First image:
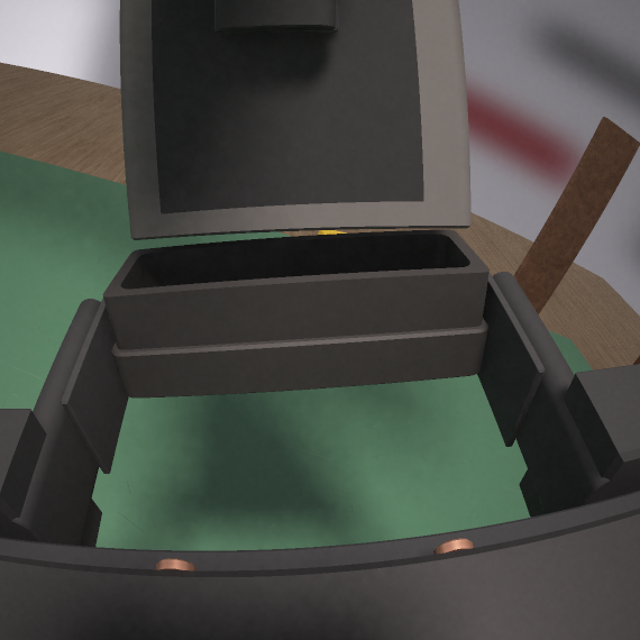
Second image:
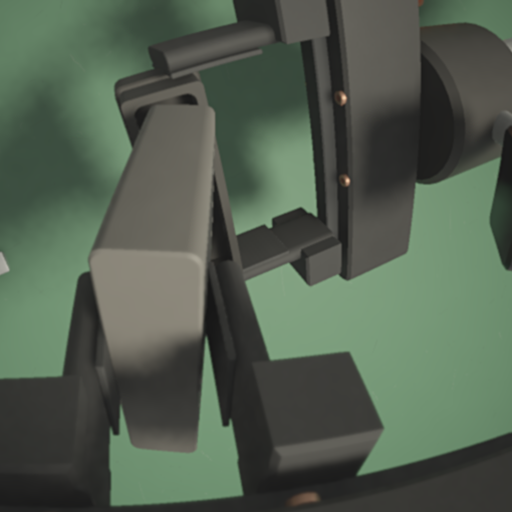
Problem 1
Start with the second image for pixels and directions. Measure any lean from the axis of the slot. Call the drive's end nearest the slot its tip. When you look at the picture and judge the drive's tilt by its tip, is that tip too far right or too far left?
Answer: The tip is too far right.
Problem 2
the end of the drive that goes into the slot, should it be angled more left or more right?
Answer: left
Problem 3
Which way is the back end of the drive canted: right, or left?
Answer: It's canted left.
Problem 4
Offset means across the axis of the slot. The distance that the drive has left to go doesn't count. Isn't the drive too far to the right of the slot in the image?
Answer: No
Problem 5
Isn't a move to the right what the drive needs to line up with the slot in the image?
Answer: Yes
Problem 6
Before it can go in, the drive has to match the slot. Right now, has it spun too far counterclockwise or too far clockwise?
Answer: clockwise
